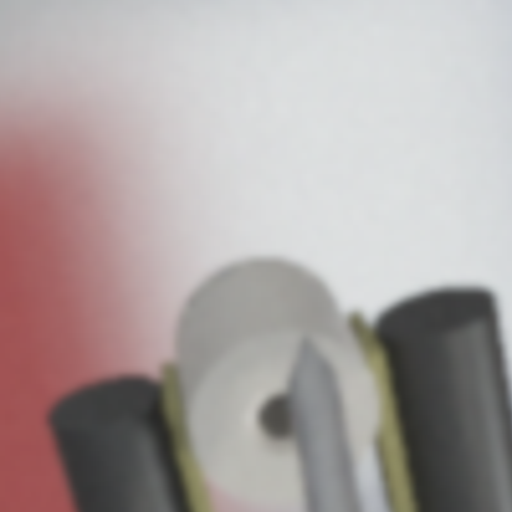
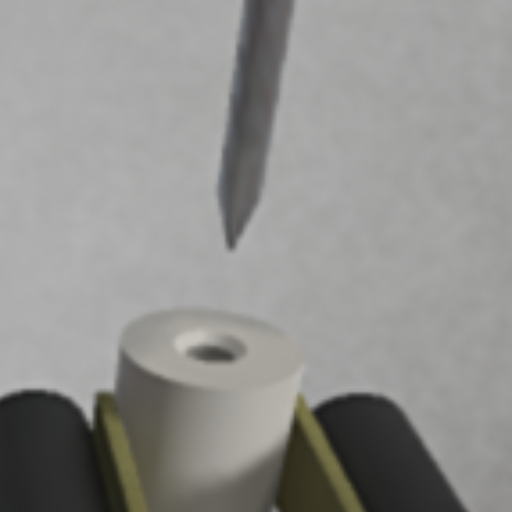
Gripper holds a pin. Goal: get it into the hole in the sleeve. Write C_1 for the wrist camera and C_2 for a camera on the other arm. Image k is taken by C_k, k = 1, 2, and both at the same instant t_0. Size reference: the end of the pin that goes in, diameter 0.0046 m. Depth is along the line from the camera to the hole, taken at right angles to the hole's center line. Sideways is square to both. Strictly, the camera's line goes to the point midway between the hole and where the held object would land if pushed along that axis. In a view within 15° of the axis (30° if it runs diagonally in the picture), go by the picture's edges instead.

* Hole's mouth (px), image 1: [283, 420]
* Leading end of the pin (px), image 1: [305, 338]
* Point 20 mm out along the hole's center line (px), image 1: [310, 505]
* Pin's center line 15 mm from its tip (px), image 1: [322, 437]
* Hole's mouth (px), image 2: [210, 346]
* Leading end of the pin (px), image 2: [230, 249]
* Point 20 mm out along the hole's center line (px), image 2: [241, 154]
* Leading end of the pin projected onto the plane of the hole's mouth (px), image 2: [221, 304]
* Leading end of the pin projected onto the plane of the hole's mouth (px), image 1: [297, 315]
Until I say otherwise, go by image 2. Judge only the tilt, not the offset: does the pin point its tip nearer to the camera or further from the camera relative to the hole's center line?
Further
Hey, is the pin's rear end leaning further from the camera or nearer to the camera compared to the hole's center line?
Nearer
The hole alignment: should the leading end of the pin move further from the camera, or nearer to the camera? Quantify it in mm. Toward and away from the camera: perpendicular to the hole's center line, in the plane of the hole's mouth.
Nearer, 10.6 mm
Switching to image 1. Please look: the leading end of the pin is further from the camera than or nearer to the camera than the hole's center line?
Nearer
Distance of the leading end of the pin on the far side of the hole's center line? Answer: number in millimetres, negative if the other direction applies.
-9.7
